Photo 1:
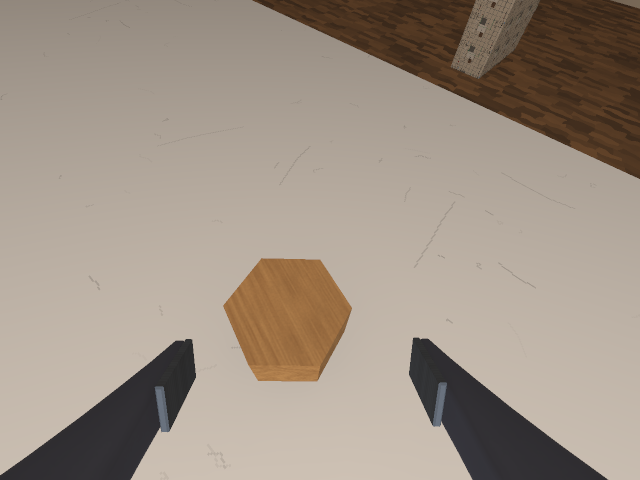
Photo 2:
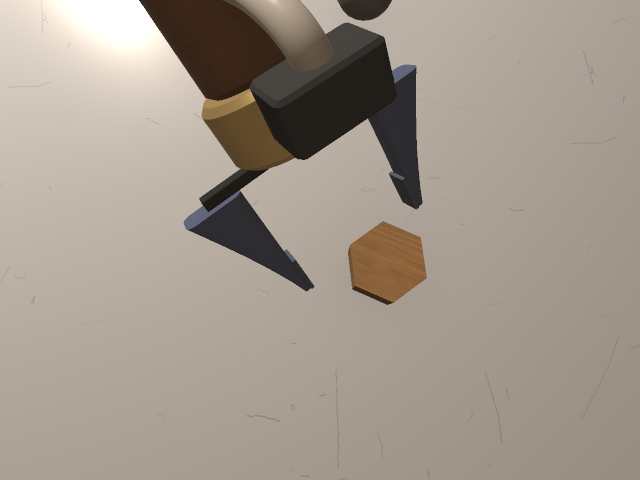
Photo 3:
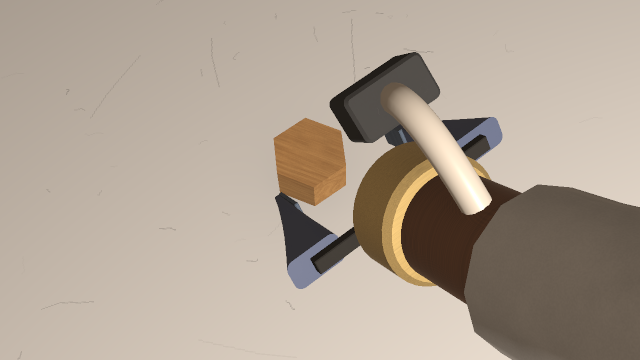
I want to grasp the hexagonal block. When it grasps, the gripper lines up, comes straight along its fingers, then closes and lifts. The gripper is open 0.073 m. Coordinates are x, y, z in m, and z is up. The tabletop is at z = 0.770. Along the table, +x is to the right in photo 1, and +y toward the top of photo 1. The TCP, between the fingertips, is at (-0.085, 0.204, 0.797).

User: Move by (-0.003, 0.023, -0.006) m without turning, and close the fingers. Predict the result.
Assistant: It's held firmly, and lifts cleanly.

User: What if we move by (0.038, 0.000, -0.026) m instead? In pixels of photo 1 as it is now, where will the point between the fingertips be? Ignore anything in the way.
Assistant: (395, 374)

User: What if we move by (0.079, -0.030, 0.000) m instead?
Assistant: (571, 465)

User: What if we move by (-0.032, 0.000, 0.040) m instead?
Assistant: (167, 310)
